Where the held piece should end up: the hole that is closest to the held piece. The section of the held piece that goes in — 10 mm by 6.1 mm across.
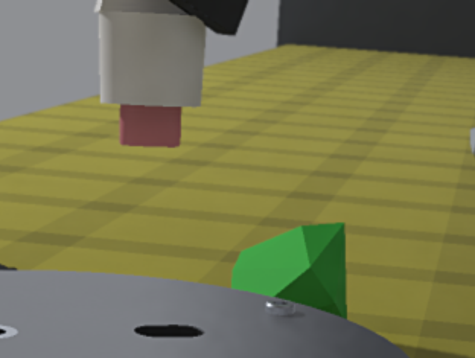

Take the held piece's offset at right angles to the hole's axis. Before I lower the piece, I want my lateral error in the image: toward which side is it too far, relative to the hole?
The left.

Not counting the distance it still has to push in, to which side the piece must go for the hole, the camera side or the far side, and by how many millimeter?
To the camera side, 3.1 mm.

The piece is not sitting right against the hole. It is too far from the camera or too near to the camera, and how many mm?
Too far from the camera, by 3.1 mm.

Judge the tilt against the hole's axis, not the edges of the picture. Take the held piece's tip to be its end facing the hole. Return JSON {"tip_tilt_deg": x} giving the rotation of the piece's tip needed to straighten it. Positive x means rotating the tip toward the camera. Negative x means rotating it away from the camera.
{"tip_tilt_deg": -4}
